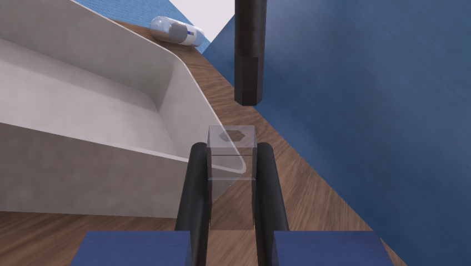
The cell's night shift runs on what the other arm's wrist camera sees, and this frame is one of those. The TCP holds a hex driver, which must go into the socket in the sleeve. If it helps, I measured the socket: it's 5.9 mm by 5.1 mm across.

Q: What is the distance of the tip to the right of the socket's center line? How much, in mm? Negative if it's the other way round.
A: 3

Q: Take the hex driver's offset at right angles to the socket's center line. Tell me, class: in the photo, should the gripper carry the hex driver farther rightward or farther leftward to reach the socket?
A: It should carry it farther leftward.

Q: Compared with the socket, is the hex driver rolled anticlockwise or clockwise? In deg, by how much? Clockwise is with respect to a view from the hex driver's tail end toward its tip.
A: Anticlockwise, 2 degrees

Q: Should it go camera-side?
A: No.

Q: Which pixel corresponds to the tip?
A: (248, 101)

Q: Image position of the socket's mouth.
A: (231, 135)

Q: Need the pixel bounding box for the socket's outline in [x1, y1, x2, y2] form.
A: [219, 130, 244, 141]

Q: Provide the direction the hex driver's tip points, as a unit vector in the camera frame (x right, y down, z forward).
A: [0.00, 0.87, 0.49]

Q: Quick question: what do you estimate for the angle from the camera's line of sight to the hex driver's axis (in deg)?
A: 66 degrees

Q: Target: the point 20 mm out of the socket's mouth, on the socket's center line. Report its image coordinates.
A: (231, 44)

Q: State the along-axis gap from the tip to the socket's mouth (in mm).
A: 9 mm

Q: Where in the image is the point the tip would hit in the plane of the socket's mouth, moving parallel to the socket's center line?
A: (247, 139)
